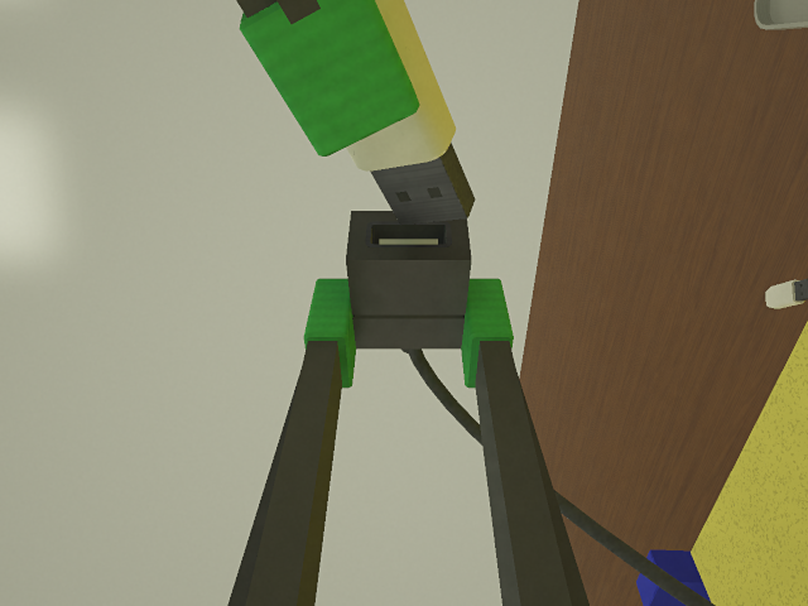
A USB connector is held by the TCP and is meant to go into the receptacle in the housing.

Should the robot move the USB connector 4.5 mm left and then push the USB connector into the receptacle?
Not yet. Swing the USB connector's back end 24° right, pivoting on its tip. Roll it 20° counterclockwise, as seen from its back end. Then make that move, and guide it straight in.
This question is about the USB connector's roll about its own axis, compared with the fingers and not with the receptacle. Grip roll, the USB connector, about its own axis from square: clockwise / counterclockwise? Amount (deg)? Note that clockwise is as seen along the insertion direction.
Clockwise, 29°
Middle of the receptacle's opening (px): (408, 234)
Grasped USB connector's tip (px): (437, 213)
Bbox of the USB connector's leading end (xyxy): [400, 199, 476, 226]
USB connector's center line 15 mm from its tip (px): (397, 132)
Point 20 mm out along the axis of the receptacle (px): (408, 122)
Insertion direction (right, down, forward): [0.00, 0.67, 0.74]
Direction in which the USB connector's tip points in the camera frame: [0.40, 0.64, 0.66]
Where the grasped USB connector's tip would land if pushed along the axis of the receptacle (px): (436, 235)
